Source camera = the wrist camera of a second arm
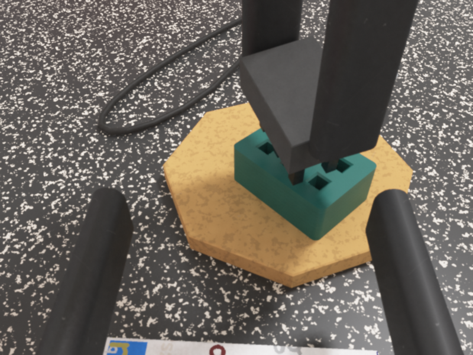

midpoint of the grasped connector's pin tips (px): (296, 146)
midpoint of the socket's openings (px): (303, 155)
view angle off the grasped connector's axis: 37 deg
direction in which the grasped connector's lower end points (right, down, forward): [0.05, 0.54, 0.84]
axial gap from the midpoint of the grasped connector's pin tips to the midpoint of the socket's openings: 6.9 mm
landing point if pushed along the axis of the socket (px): (294, 161)

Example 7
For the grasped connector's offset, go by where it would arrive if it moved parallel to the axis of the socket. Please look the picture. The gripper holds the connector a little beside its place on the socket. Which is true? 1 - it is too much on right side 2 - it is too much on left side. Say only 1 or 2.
2

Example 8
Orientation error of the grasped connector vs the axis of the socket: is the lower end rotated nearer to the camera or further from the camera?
further

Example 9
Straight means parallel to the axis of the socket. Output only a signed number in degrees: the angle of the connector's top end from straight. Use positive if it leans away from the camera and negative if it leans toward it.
-12

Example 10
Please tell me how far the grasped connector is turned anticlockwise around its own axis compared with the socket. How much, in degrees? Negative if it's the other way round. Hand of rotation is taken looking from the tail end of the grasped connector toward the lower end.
-21

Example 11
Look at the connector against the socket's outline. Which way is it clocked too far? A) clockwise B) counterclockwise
A

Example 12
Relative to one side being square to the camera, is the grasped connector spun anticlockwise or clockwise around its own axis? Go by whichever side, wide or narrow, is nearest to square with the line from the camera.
anticlockwise

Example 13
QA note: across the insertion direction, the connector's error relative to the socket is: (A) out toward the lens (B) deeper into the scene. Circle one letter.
A
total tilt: 12 deg
